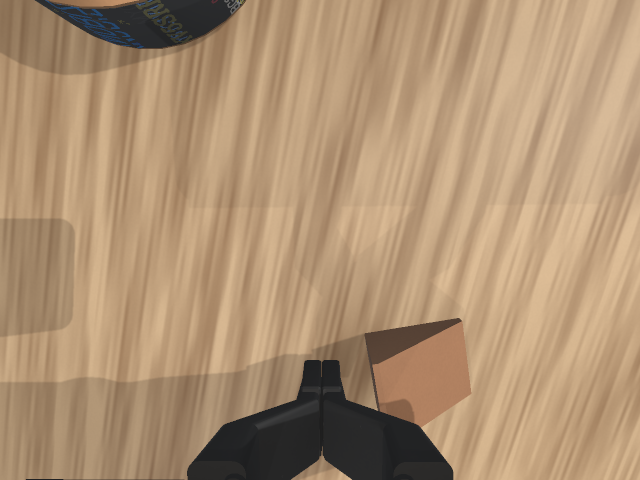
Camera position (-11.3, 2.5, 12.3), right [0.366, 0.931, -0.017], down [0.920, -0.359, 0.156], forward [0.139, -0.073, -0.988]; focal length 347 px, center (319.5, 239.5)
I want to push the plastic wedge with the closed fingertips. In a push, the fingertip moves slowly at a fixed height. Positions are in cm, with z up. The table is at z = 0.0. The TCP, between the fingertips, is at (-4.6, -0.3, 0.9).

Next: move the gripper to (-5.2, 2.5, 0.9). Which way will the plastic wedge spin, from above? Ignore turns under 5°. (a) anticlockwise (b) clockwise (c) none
b

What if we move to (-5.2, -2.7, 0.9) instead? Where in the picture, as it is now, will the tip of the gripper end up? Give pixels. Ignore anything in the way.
(252, 396)

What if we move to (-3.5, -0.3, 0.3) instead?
(332, 406)
